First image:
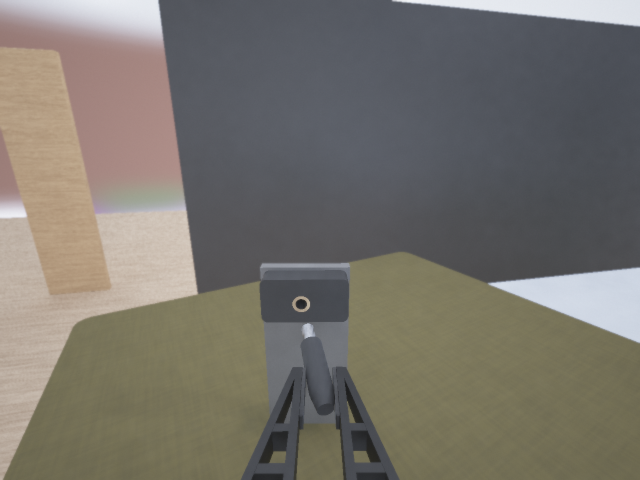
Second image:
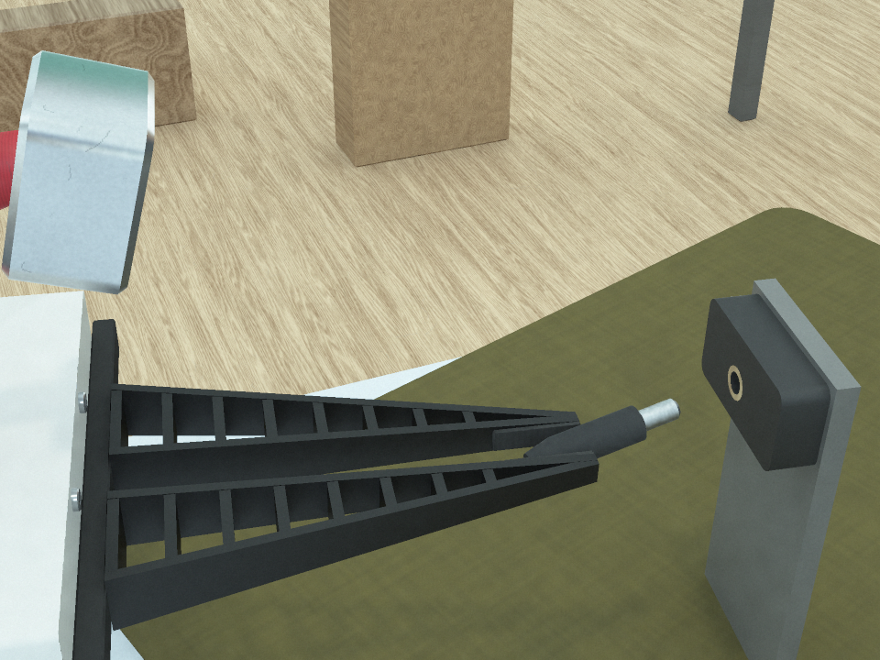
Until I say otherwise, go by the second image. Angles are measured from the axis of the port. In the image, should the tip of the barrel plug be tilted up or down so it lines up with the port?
down

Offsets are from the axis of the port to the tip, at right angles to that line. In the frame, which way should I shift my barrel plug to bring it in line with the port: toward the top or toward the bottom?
top

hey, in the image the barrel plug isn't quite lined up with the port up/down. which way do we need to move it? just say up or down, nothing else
up

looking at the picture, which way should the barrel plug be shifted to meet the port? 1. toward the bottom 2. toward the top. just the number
2

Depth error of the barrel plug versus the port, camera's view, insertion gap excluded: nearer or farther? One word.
nearer

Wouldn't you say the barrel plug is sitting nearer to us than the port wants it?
Yes

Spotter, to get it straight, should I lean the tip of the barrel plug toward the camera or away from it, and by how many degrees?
Toward the camera, 3°
